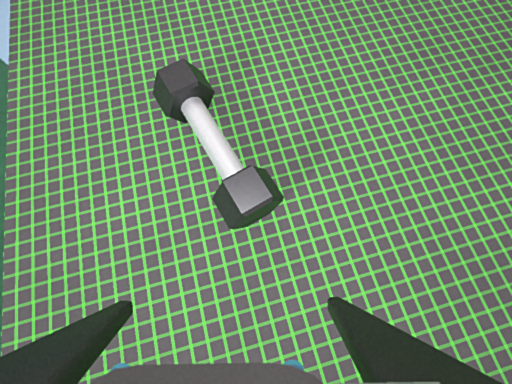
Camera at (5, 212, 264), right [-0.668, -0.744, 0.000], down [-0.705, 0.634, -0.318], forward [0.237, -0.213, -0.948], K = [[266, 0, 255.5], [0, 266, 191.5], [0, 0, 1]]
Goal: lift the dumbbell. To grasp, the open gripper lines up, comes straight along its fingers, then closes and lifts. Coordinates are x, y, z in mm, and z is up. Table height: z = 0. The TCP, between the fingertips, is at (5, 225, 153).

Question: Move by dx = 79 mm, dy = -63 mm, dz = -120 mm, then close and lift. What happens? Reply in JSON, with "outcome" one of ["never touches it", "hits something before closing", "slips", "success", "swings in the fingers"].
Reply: {"outcome": "slips"}

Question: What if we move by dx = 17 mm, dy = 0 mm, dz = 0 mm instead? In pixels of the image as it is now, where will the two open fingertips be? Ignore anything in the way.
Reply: (108, 272) and (295, 269)

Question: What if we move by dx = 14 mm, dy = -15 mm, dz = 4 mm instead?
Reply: (140, 251) and (329, 248)

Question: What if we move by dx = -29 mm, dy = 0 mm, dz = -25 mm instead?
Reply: (193, 354) and (360, 351)

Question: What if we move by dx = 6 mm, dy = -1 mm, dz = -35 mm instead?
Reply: (157, 290) and (302, 287)

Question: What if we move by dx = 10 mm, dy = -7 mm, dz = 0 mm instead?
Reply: (133, 273) and (320, 270)

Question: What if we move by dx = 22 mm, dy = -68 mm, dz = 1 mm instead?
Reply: (230, 159) and (394, 157)
